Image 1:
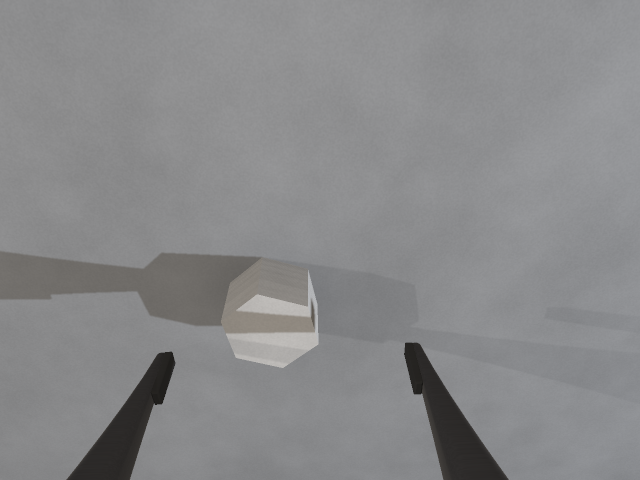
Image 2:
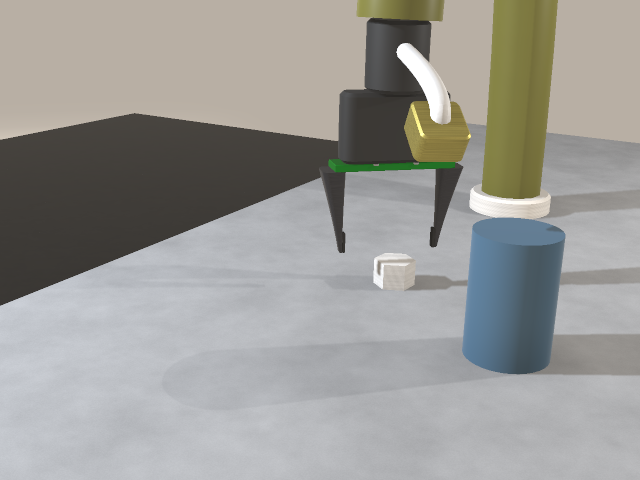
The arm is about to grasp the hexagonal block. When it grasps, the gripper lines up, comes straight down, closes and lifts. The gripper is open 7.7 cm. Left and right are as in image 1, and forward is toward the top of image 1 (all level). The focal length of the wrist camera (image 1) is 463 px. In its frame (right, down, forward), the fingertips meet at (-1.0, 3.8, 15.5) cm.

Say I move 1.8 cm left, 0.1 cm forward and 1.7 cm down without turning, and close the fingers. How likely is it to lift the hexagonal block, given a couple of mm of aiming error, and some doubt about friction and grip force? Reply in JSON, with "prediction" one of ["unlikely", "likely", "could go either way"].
{"prediction": "likely"}

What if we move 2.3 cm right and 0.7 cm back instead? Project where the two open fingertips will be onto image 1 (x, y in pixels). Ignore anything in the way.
(243, 370) and (467, 361)

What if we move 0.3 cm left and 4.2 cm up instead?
(121, 478) and (421, 466)

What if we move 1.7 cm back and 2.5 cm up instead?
(163, 455) and (413, 445)
